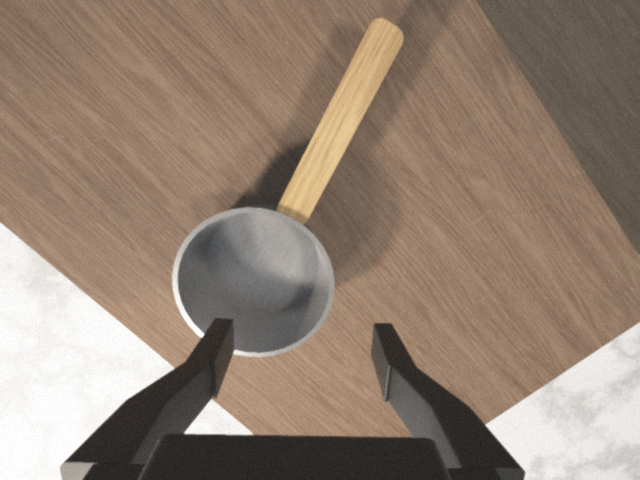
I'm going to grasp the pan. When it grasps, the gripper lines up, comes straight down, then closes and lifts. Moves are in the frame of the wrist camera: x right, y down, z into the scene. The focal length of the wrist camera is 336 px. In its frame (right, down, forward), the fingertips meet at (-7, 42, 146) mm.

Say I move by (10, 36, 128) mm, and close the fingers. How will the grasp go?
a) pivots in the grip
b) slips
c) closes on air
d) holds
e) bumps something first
e

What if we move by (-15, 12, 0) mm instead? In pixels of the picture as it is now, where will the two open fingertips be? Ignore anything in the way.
(199, 362) and (338, 366)

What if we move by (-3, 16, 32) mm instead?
(244, 348) and (358, 351)
